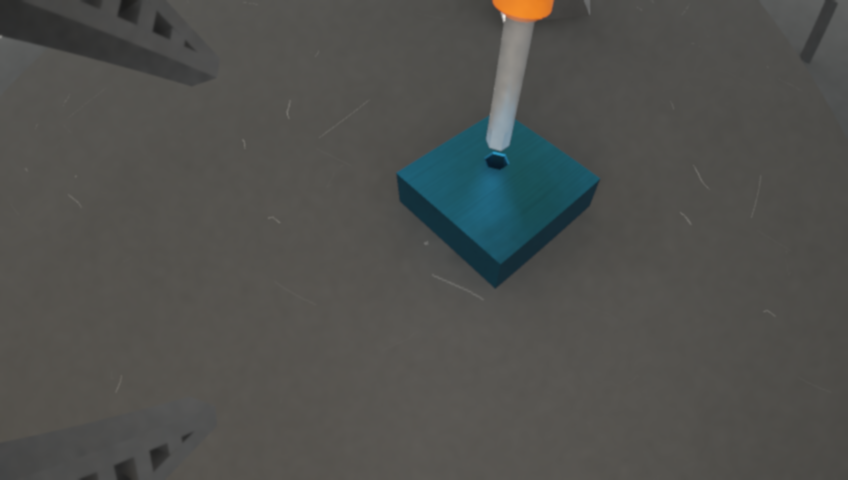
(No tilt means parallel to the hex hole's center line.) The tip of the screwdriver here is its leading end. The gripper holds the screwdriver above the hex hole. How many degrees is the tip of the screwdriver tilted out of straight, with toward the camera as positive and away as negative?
-2°
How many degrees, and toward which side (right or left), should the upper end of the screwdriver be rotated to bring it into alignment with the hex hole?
3° to the left
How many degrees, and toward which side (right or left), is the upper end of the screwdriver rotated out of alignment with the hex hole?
3° to the right
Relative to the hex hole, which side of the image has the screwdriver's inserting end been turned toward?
Left
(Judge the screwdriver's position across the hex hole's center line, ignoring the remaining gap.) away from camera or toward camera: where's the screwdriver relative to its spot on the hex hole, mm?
away from camera, 3.2 mm
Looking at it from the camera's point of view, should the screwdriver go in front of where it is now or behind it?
front
